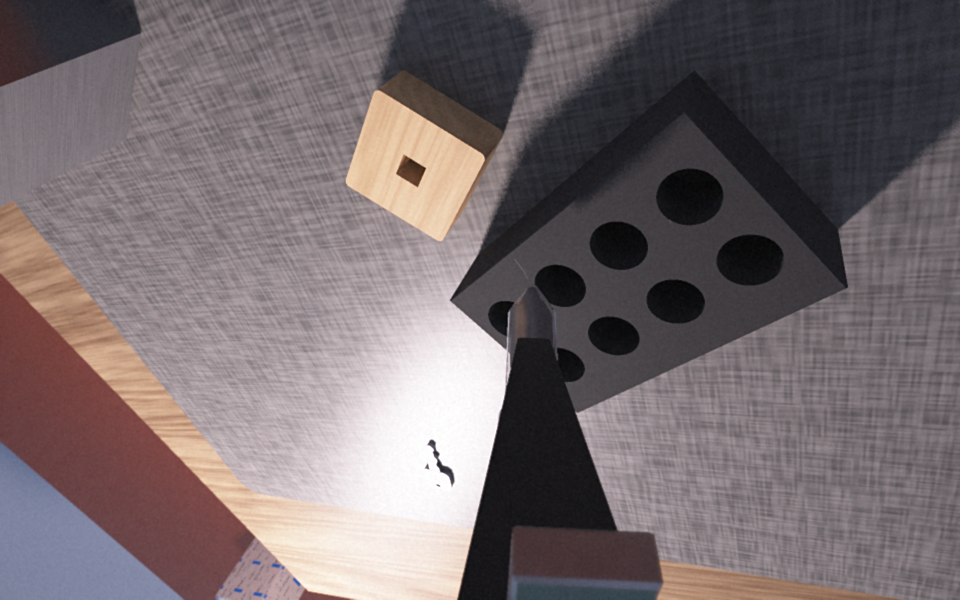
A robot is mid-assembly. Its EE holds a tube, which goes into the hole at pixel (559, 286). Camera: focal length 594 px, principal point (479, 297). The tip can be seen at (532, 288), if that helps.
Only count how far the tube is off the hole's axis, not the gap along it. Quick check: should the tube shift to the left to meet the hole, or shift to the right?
It should shift to the right.
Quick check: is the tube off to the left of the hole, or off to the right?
It's off to the left.
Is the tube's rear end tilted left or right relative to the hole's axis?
right
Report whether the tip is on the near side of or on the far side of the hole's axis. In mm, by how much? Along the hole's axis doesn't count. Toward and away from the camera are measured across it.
6.3 mm to the near side
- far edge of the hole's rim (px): (551, 304)
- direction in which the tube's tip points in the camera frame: [0.07, -0.66, 0.75]
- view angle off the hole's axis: 40 degrees
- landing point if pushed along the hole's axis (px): (543, 264)
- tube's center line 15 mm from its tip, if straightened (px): (518, 317)
